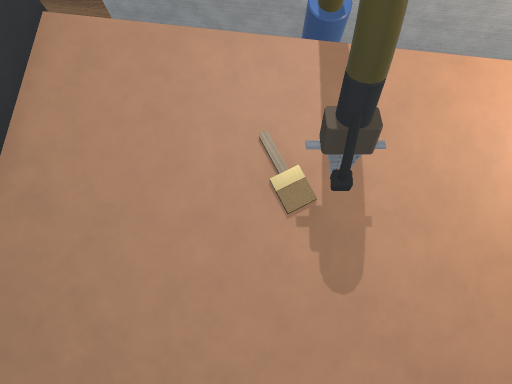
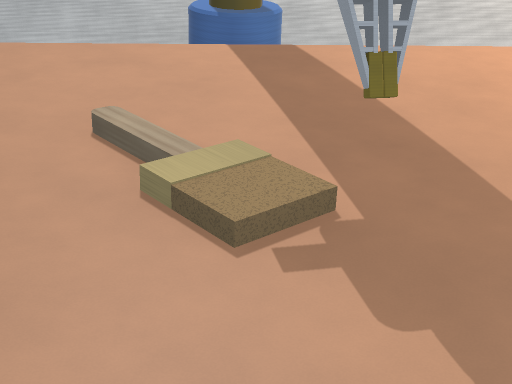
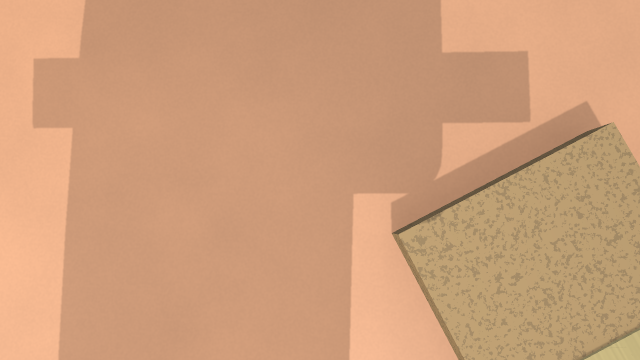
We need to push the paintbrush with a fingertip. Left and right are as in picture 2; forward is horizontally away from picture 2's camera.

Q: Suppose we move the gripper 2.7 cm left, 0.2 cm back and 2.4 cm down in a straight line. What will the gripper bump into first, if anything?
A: Nothing
